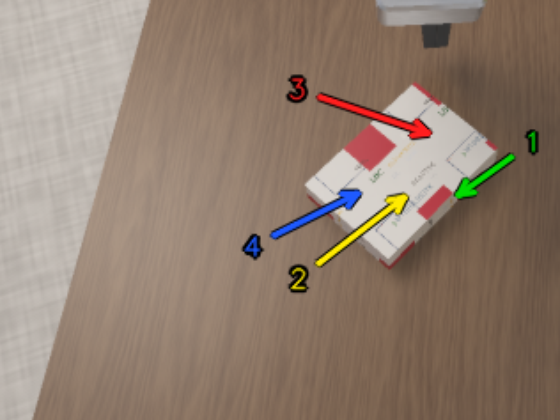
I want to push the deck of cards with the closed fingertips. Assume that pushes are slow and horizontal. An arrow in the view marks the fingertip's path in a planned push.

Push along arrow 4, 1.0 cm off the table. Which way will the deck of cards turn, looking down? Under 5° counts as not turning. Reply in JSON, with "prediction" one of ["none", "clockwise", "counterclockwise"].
{"prediction": "none"}

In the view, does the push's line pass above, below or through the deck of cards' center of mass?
Through it

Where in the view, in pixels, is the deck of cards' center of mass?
(402, 172)

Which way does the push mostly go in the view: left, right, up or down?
right

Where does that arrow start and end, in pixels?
From (274, 235) to (357, 193)
